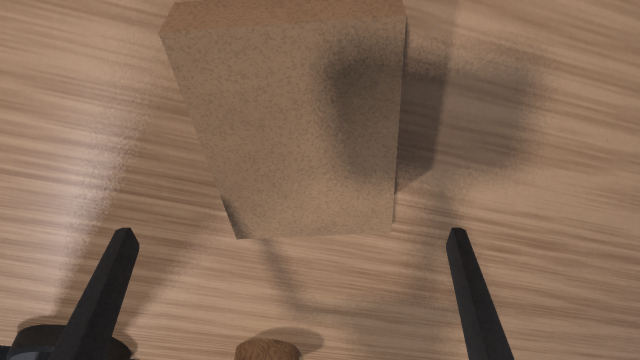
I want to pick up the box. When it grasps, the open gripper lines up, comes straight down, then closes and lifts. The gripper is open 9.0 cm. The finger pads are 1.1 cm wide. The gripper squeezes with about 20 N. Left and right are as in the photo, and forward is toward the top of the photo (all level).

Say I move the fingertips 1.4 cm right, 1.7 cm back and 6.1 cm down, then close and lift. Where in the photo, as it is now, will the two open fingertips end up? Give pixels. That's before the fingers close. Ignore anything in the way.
(226, 139) and (445, 138)

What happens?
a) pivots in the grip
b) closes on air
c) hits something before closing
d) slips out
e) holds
c

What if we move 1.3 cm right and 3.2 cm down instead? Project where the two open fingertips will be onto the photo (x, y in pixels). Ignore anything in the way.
(201, 158) and (468, 157)

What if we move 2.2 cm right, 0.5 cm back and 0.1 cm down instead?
(214, 242) and (517, 243)

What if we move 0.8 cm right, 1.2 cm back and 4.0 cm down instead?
(198, 168) and (441, 167)

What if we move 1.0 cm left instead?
(102, 236) and (414, 236)

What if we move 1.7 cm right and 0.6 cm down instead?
(197, 219) and (501, 219)

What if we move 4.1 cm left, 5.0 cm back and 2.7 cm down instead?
(94, 253) and (311, 253)

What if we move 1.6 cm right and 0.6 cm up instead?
(187, 253) and (511, 254)

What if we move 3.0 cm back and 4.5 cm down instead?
(190, 189) and (411, 188)
